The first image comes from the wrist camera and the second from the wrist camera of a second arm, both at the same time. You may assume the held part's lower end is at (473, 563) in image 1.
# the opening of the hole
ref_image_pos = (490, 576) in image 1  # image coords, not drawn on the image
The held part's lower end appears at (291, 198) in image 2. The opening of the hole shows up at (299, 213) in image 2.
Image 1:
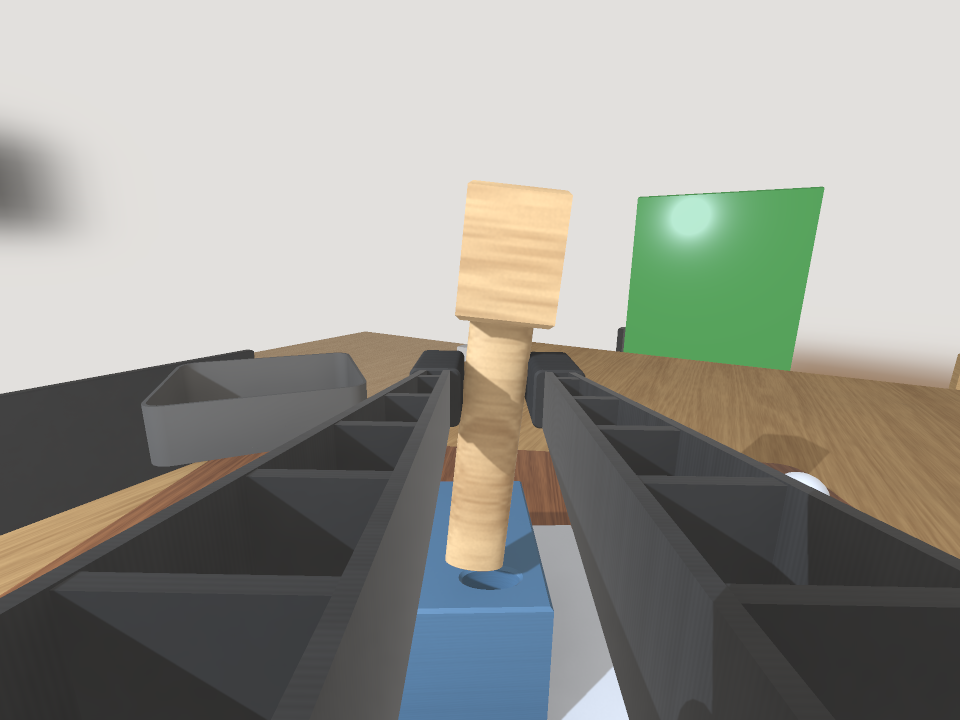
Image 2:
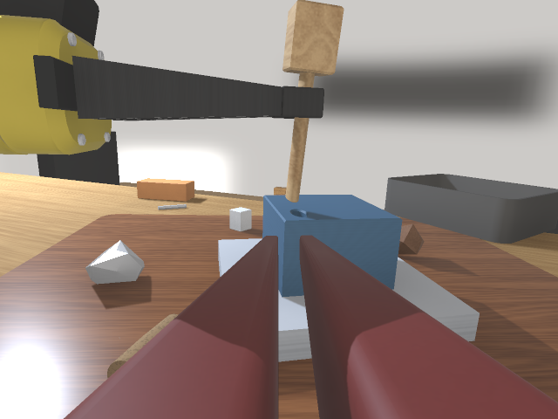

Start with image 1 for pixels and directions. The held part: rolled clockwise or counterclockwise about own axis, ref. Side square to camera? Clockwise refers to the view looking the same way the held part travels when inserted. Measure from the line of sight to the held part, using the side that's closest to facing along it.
counterclockwise
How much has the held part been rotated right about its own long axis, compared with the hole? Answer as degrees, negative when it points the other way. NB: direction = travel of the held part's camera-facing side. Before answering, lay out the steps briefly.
Across its lower end, its midline runs from (445, 560) to (501, 566)
Matched to the hole, that would run from (445, 561) to (501, 565)
So it's rolled about 2° left
=> -2
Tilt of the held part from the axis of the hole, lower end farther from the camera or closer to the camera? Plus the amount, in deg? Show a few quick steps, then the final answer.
If it were straight, the held part would be seen about 51° from end-on
It's seen about 54° from end-on
Its tail end leans 54 - 51 = 3° farther from the camera, so its lower end points closer to the camera
=> 3° closer
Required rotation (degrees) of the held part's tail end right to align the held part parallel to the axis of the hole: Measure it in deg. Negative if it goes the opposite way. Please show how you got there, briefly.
Lower end at (473, 563)
50 mm back along its center line: (494, 383)
If it were straight, that would be at (476, 385)
The difference has a component of 18.7 px right
At about 4.08 px/mm, that's 18.7 / 4.08 = 4.6 mm
Its tail end leans asin(4.6 / 50) = 5° that way, so its lower end points left
=> -5
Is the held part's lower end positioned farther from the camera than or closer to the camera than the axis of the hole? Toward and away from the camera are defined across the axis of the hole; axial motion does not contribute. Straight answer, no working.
closer
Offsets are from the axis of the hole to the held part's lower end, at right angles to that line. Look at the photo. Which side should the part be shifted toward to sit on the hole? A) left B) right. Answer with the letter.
B
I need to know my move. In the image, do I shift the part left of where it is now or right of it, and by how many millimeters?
Right of it, 4.7 mm
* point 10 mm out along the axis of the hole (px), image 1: (491, 545)
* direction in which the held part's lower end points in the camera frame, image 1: [-0.11, 0.98, 0.17]
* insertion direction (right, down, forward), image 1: [-0.01, 0.97, 0.23]
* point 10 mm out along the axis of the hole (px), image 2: (300, 195)
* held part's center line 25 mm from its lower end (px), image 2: (297, 154)
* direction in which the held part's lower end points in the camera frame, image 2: [-0.10, 0.94, 0.31]
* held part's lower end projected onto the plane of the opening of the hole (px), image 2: (291, 210)
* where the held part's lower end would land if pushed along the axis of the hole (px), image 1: (473, 585)
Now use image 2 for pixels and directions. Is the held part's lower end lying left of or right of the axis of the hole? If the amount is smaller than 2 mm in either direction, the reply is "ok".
left
